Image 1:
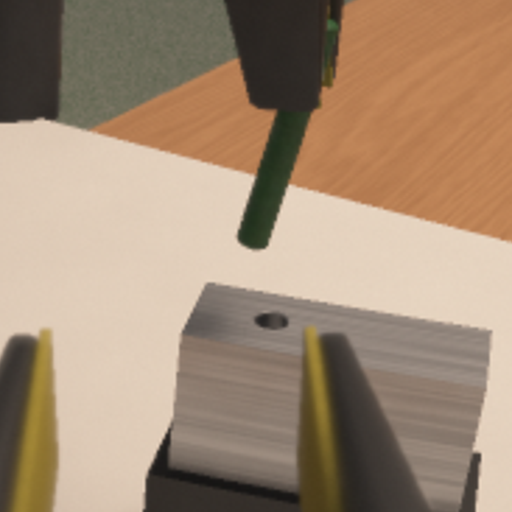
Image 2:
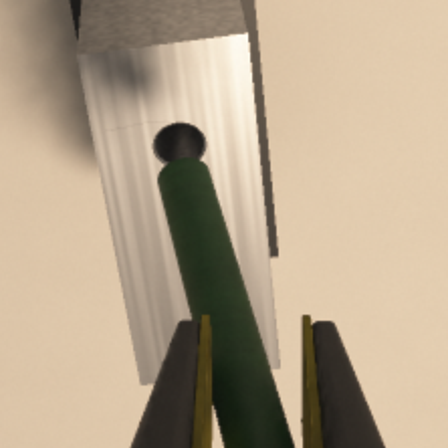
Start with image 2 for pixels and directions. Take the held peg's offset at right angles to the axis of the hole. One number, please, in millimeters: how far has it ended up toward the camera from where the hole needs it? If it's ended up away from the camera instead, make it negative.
+5.8 mm

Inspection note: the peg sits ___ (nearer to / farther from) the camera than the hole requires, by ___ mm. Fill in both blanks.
Nearer to, 5.8 mm

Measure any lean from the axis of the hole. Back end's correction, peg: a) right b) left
b

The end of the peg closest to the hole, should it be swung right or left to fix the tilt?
It should be swung right.

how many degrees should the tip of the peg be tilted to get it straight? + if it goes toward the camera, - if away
-10°
